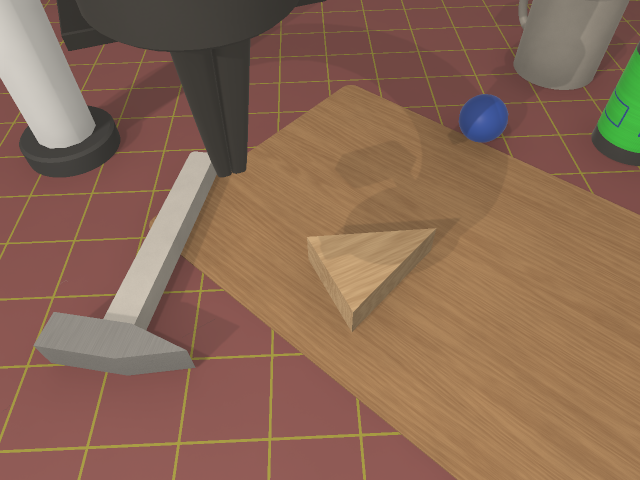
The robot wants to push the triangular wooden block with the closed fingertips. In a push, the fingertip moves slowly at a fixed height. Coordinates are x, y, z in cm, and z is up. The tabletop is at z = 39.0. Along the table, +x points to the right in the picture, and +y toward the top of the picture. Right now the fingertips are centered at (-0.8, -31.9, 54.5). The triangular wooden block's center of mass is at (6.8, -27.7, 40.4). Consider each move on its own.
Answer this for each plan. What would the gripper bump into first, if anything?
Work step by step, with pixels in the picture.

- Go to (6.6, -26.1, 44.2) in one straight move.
Path of the gripper's tip: (229, 166) to (363, 219)
Height above the table: 15.5 cm to 5.2 cm
Nothing is in the way.
Answer: Nothing

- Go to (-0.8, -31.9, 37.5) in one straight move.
Path of the gripper's tip: (229, 166) to (266, 336)
Height above the table: 15.5 cm to -1.5 cm
After 15.5 cm, a finger hits the table at (261, 334).
Answer: The table

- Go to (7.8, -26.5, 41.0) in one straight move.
Path of the gripper's tip: (229, 166) to (378, 249)
Height above the table: 15.5 cm to 2.0 cm
After 15.8 cm, a finger hits the triangular wooden block at (373, 252).
Answer: The triangular wooden block

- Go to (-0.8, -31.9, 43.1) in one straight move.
Path of the gripper's tip: (229, 166) to (257, 295)
Height above the table: 15.5 cm to 4.1 cm
Nothing is in the way.
Answer: Nothing
